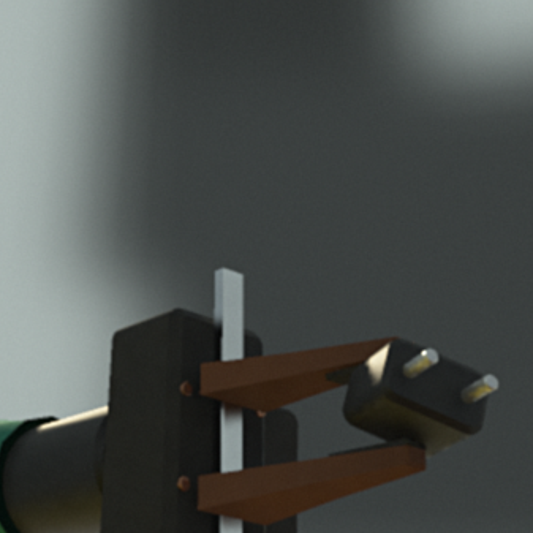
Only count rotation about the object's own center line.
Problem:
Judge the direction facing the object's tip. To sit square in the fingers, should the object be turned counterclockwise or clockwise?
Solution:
counterclockwise

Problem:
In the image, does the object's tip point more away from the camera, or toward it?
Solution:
toward

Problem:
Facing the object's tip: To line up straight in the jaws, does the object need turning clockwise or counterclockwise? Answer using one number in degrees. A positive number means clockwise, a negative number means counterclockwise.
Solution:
-16.8

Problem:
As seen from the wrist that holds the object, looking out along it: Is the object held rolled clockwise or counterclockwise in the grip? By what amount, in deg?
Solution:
16.8° counterclockwise

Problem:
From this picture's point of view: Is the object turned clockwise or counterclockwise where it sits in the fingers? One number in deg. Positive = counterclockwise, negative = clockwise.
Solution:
-16.8
